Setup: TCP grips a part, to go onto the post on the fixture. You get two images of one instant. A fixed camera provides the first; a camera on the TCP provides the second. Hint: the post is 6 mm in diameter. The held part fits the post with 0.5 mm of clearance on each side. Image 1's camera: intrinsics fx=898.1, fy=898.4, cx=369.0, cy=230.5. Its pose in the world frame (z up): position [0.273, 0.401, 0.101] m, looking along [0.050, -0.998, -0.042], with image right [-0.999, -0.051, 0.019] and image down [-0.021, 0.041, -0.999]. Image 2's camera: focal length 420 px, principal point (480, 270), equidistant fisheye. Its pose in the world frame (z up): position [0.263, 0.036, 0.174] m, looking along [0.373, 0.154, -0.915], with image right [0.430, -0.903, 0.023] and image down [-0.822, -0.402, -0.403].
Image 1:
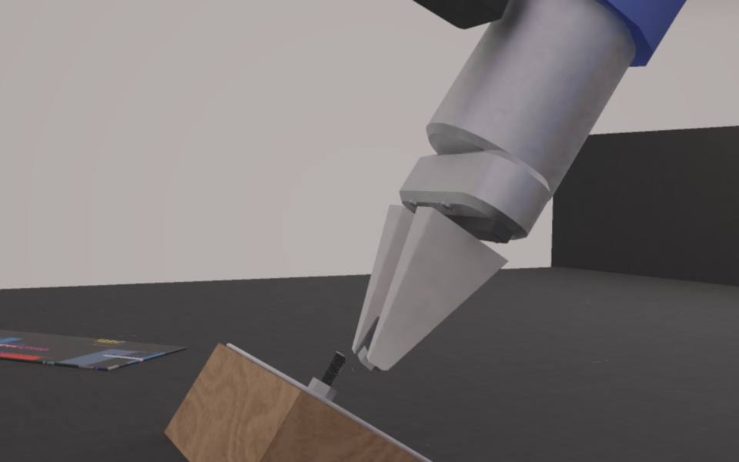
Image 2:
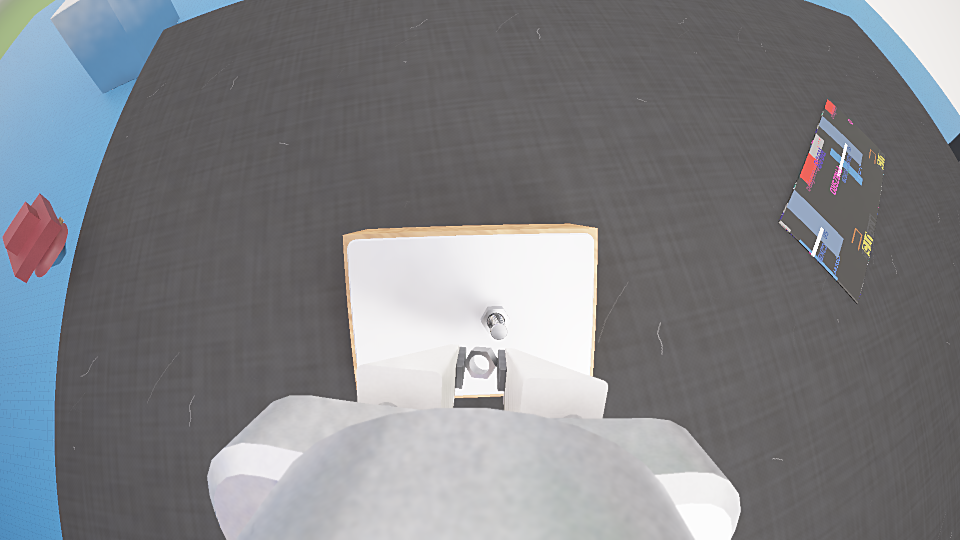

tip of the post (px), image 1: (342, 354)
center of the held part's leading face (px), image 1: (368, 363)
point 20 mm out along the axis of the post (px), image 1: (367, 311)
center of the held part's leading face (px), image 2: (483, 360)
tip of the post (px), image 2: (499, 332)
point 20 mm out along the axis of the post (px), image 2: (504, 351)
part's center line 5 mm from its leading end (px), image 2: (479, 364)
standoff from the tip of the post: 2.0 mm
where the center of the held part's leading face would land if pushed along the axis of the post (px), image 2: (483, 358)
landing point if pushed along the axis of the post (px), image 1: (365, 368)
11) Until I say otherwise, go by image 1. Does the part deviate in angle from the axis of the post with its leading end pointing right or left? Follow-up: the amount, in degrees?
left, 7 deg
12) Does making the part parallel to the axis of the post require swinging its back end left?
yes
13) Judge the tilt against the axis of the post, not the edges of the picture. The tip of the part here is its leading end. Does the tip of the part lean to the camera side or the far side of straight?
It leans to the far side, by 20°.
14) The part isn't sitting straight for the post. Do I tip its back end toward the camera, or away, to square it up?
Away
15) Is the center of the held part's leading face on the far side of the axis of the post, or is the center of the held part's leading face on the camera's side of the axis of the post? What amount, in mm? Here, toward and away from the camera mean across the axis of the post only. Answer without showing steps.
camera's side, 0.8 mm
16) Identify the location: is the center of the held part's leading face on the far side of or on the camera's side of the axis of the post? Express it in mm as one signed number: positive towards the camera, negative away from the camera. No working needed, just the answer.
0.8
